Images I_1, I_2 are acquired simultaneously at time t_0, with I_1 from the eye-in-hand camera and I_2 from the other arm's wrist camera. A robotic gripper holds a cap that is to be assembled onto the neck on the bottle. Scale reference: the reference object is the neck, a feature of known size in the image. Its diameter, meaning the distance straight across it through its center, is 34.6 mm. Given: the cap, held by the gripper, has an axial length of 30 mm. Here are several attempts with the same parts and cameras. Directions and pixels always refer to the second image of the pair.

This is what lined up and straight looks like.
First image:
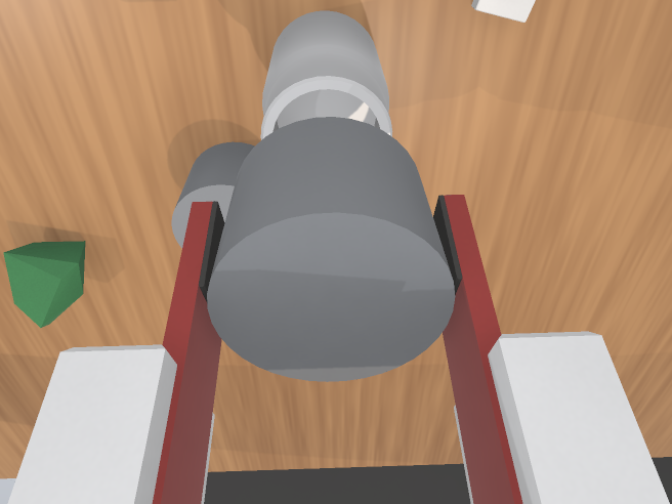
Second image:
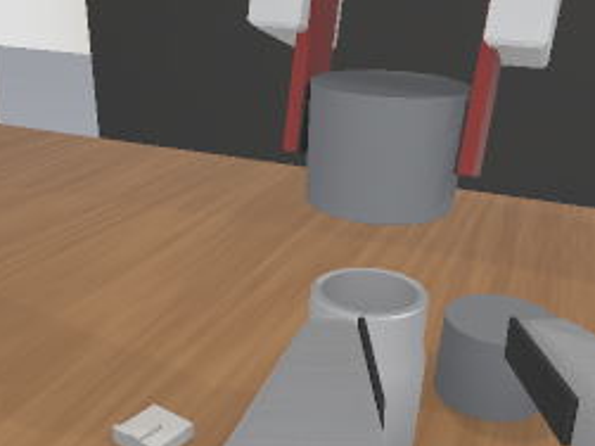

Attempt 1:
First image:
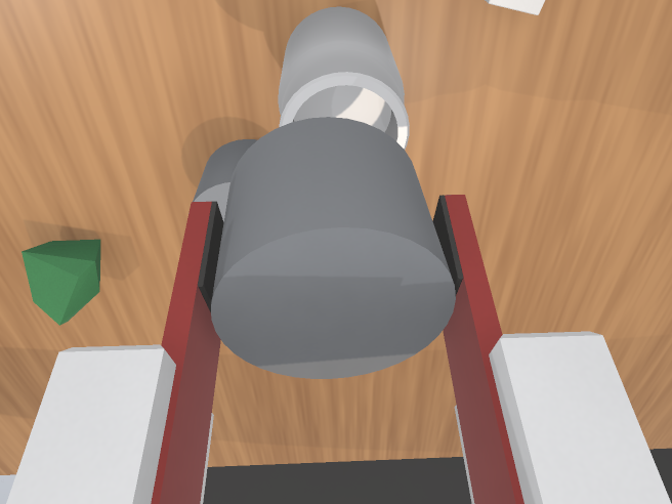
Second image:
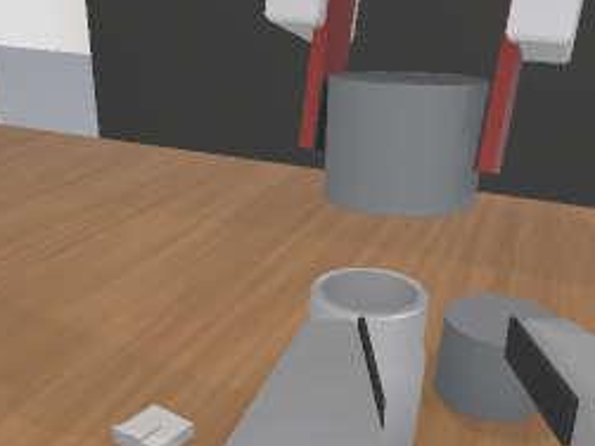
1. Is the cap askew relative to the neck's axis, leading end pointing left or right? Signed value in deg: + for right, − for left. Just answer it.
2
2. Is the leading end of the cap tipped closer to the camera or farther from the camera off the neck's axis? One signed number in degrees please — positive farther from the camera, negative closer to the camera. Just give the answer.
-4
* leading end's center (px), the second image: [398, 198]
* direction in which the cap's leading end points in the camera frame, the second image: [-0.02, 0.90, 0.43]

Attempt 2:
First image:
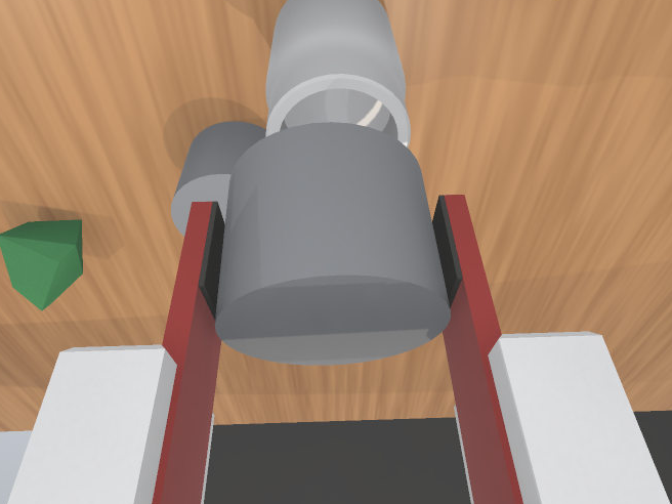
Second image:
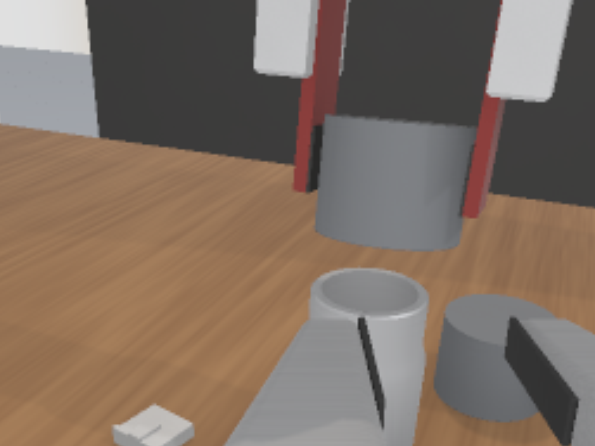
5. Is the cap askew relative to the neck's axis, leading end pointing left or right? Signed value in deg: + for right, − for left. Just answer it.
-1
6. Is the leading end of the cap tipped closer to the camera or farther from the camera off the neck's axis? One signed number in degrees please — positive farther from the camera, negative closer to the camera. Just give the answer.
-11
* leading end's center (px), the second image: [386, 235]
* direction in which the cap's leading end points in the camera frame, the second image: [-0.08, 0.94, 0.33]

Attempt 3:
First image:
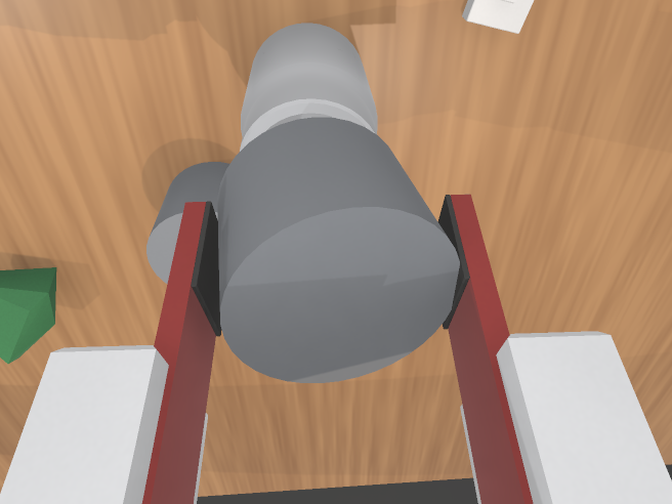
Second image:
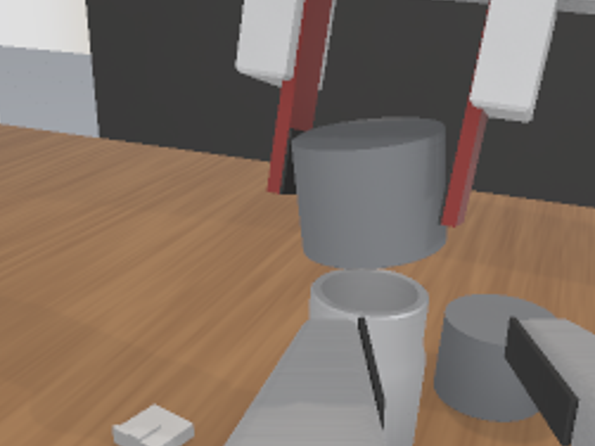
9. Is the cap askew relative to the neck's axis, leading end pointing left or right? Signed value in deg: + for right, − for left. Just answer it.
9
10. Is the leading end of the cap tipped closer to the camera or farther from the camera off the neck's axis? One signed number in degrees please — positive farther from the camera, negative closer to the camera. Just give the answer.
-2
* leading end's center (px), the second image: [373, 243]
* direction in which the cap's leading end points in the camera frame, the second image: [0.11, 0.88, 0.45]

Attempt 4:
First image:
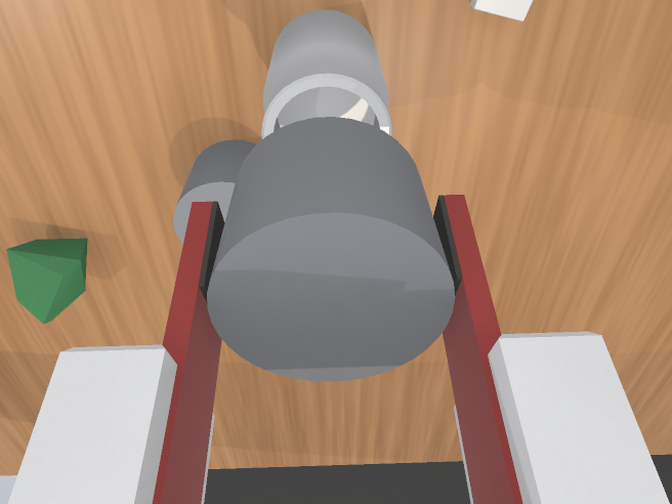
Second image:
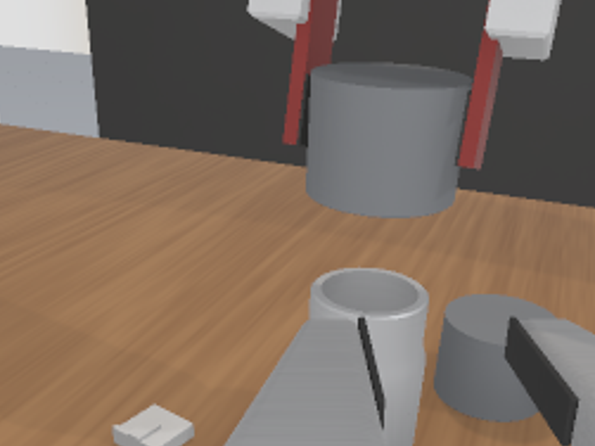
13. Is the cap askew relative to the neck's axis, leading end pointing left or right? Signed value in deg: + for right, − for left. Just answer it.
0
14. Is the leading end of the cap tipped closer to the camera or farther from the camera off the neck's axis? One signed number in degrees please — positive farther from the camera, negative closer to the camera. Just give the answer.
0
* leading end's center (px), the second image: [379, 193]
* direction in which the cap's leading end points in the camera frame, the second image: [-0.04, 0.87, 0.50]

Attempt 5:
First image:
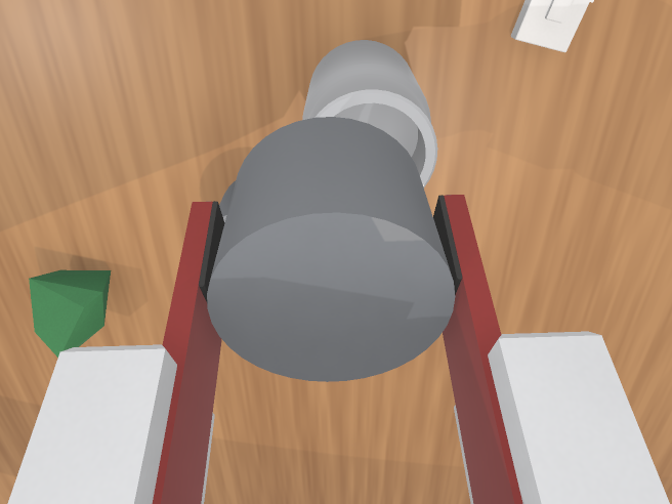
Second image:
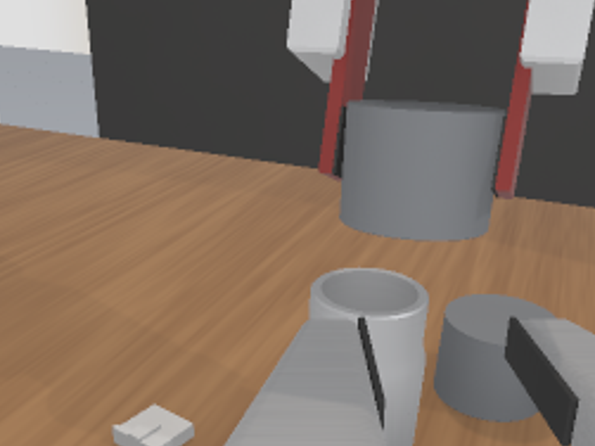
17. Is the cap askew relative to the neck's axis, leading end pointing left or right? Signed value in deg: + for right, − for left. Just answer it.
1
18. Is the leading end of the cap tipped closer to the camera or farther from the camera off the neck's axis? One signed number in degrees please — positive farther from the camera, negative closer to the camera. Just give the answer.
-7
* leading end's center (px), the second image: [412, 223]
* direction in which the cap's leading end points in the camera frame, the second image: [-0.04, 0.92, 0.38]
